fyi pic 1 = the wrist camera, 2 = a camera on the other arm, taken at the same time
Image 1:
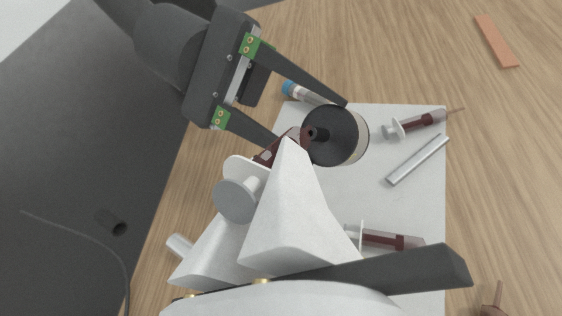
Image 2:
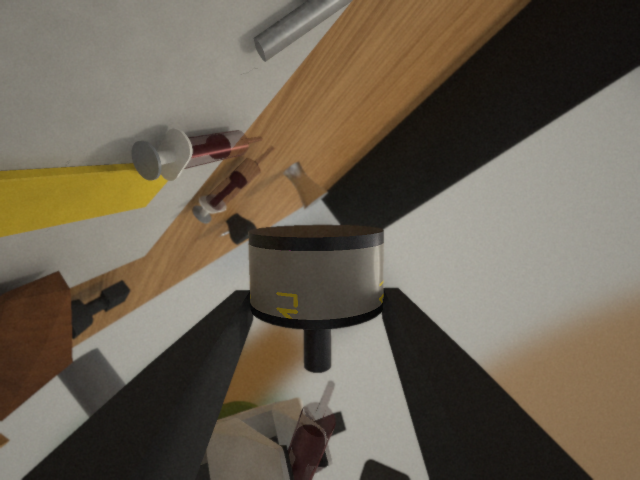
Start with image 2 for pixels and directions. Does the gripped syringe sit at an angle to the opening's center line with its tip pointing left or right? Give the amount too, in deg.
right, 14 degrees
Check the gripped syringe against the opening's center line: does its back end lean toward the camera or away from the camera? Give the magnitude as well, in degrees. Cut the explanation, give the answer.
away, 22 degrees
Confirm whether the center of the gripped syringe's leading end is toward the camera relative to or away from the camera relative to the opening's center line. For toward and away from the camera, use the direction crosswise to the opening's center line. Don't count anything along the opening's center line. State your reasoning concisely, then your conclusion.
Image 2: tip at [331, 383], opening at [317, 366]
Image 1: tip at [309, 127], opening at [309, 133]
Let g be the gap along the axis, d the offset away from image 2's camera, and s the offset to the right in image 2
s ≈ 5.2 mm
In image 2 it looks 6.2 mm out along the axis: 0.89 g - 0.46 d + 0.01 s = 6.2
In image 1 it looks 0.7 mm out along the axis: 0.51 g - 0.8 d - 0.33 s = 0.7
Solving: g = 8.0 mm, d = 2.1 mm
Answer: away
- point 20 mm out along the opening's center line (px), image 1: [293, 131]
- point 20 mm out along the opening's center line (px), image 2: [318, 416]
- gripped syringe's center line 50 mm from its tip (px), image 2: [303, 456]
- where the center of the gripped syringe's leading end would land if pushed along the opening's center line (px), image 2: [331, 363]
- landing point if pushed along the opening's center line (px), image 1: [315, 128]
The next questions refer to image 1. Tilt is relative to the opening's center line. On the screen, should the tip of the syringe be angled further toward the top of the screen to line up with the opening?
No
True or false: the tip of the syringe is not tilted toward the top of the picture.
False
